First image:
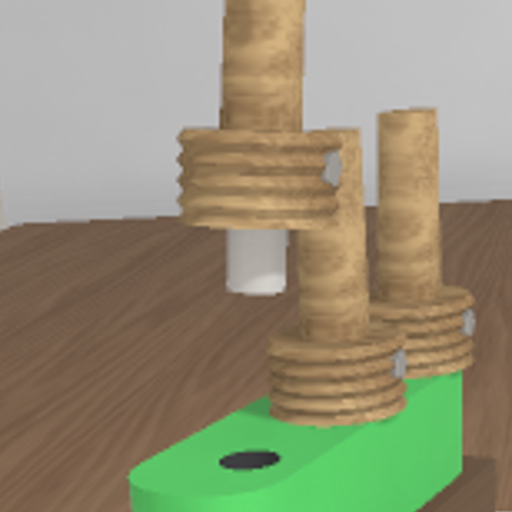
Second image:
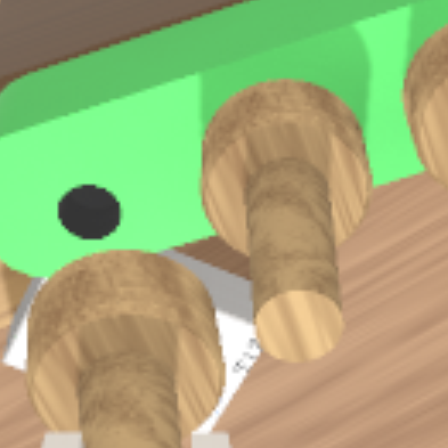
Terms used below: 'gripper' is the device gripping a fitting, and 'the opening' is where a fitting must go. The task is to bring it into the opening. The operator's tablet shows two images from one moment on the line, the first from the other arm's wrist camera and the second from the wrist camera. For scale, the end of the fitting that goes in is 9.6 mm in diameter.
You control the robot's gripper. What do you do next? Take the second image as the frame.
Swing the fitting's tail end 7° left, pivoting on its tip. Move the fitting 6.2 mm left and 4.6 mm away from the camera. Then slide it straight in.
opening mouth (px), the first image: (249,460)
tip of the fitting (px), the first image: (255,290)
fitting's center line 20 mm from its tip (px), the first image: (259,156)
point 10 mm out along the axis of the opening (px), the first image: (245,401)
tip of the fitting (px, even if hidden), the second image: (118,284)
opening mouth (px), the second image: (89,212)
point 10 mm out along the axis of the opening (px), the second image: (83,244)
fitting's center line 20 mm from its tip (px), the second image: (125,371)
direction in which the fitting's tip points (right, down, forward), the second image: [-0.06, -0.46, 0.89]
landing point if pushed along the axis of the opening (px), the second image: (130,194)
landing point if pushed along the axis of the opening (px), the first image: (266,446)
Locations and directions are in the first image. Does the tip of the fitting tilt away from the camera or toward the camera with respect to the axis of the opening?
toward
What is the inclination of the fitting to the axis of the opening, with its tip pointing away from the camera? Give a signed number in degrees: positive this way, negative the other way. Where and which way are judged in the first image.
-3
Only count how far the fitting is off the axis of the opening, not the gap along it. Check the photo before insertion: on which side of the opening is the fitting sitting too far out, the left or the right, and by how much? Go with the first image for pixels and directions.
The right, 3.1 mm
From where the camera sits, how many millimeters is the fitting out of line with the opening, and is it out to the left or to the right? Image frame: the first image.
3.1 mm, to the right
